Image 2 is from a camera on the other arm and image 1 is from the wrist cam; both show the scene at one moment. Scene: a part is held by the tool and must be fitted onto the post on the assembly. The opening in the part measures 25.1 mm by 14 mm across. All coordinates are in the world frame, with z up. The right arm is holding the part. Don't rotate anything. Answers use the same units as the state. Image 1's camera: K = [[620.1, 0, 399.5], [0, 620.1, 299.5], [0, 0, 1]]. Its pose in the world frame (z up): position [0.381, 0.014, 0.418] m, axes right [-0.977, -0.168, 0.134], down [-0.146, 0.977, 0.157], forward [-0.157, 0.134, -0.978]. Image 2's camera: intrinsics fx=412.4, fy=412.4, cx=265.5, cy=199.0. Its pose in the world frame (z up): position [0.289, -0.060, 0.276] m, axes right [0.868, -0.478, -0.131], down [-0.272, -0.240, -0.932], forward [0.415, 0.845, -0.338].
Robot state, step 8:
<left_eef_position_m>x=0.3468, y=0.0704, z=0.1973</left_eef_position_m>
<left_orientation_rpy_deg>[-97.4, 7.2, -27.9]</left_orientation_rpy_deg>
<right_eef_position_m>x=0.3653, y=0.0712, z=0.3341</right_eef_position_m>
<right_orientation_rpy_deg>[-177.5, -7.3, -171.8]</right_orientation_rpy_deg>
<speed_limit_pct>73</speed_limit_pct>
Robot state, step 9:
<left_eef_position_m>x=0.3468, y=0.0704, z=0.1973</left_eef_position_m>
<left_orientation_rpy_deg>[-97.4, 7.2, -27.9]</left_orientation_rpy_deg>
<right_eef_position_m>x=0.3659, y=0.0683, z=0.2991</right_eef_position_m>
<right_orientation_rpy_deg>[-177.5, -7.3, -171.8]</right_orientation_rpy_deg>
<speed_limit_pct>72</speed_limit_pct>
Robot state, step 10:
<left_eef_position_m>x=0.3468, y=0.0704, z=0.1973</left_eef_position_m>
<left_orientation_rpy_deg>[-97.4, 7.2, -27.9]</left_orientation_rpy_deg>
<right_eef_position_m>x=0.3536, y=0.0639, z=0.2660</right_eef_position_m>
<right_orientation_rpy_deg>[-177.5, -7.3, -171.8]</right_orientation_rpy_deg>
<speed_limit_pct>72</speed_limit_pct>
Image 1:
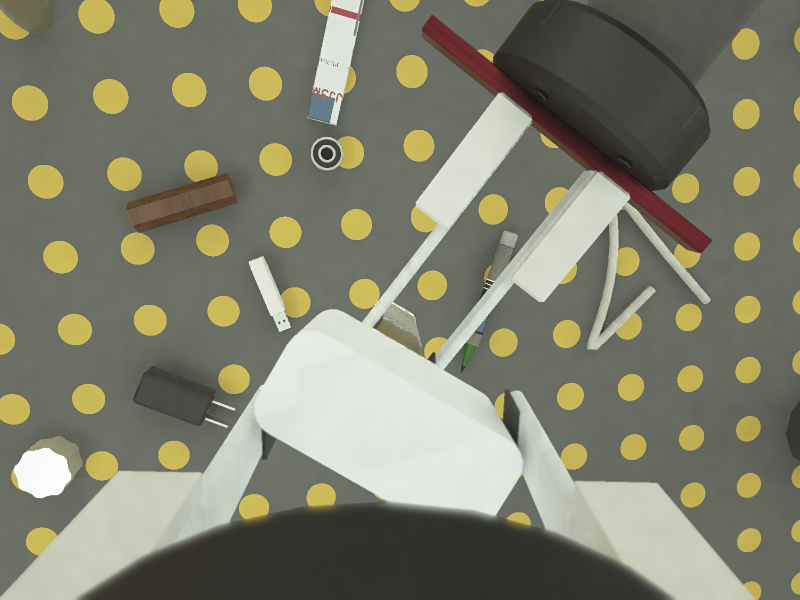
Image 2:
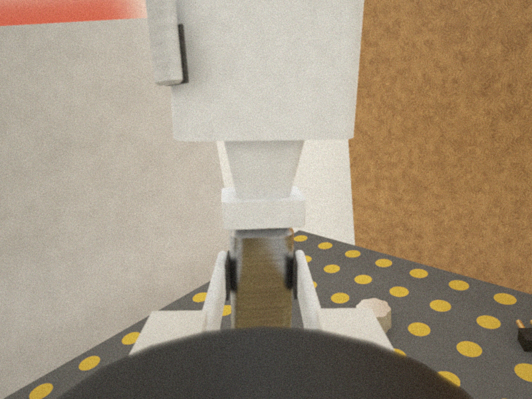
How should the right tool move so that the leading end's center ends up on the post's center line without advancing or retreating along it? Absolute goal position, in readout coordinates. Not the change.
x=0.3532, y=0.0637, z=0.2660
